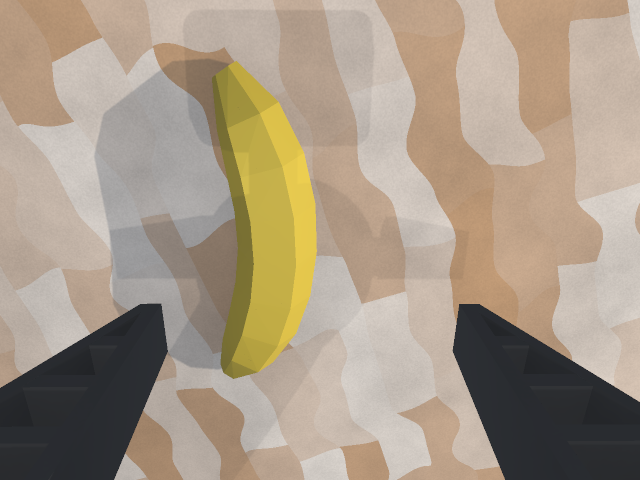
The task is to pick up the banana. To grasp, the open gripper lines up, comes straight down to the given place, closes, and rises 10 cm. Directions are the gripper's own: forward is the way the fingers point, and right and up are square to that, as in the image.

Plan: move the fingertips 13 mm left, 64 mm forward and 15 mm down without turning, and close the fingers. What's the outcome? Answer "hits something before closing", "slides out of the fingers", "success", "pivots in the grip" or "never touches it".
never touches it
